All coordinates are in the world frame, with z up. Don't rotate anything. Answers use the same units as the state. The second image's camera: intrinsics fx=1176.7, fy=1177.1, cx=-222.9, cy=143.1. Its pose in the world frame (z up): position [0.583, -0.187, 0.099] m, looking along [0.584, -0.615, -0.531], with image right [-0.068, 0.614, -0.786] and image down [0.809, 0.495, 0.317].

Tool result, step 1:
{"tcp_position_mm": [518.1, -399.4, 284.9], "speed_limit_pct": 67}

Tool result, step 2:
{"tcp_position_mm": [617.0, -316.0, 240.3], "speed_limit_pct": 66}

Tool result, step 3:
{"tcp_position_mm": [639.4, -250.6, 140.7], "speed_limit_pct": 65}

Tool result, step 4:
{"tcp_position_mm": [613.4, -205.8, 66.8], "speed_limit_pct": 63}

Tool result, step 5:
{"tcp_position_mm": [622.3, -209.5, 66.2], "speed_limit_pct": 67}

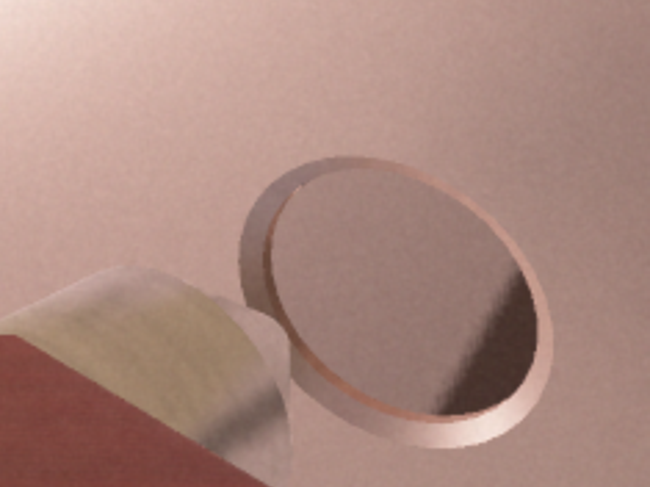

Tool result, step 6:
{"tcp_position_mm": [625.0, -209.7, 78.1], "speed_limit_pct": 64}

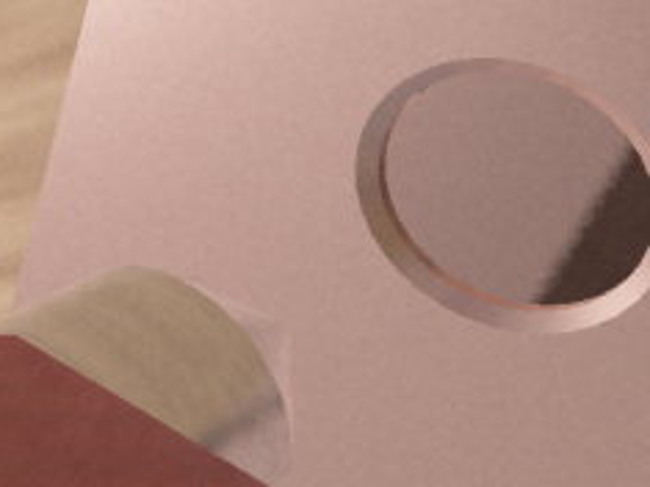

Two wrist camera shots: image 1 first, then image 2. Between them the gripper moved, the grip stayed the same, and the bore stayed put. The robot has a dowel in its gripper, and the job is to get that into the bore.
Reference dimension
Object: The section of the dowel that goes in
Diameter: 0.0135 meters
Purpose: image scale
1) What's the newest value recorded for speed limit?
64%
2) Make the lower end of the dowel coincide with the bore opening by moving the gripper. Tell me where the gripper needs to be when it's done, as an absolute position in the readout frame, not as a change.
[624.8, -208.3, 55.1]
